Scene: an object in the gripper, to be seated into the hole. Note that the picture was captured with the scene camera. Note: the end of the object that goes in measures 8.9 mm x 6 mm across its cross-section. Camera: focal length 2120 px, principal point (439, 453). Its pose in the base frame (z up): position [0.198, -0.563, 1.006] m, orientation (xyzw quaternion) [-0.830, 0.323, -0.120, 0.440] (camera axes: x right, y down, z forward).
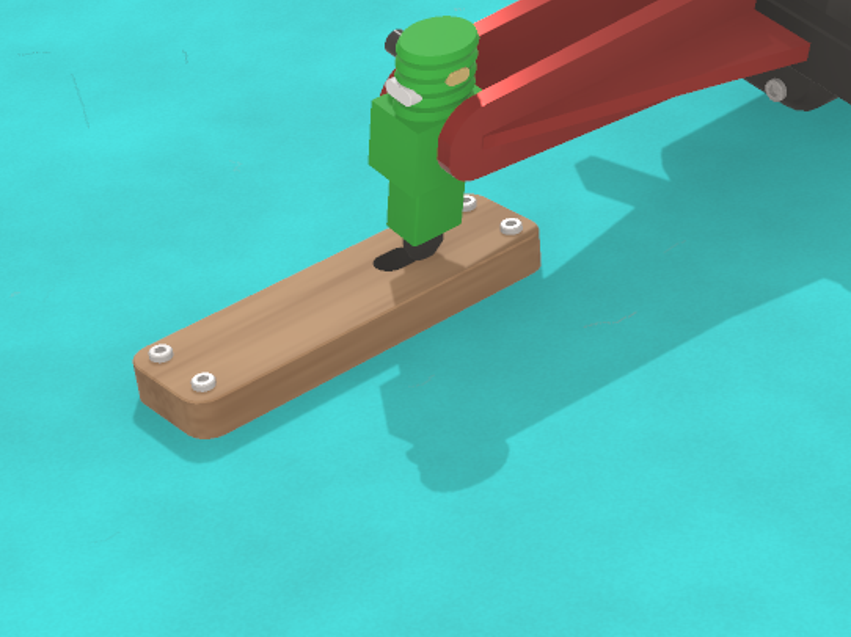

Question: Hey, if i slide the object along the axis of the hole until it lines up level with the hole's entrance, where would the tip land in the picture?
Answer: (422, 254)
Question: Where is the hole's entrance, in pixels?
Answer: (396, 259)
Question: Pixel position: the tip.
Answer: (422, 252)
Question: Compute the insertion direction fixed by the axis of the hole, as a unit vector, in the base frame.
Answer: [0.00, 0.00, -1.00]
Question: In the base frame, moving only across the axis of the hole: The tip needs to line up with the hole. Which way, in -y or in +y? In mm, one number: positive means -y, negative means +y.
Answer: -2.6
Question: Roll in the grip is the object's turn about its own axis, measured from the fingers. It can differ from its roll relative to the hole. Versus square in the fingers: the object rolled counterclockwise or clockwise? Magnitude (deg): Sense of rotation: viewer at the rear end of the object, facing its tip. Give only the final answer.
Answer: 0.0°
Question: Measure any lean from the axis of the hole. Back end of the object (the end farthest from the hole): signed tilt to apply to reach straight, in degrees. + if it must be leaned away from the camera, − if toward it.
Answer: 9.0°
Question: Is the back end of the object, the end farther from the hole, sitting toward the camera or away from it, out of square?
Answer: Toward the camera
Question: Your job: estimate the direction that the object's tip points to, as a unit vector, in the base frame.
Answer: [-0.02, 0.21, -0.98]
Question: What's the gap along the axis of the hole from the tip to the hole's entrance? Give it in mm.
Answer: 0.6 mm
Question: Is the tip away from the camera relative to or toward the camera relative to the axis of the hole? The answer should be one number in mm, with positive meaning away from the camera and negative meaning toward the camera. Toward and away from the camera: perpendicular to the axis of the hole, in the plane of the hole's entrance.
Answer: 0.7
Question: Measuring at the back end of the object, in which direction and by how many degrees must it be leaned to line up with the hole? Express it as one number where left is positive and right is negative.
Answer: +7.9°
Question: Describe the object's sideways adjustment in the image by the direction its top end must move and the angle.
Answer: Left, 7.9°
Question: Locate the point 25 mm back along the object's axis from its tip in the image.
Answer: (429, 151)
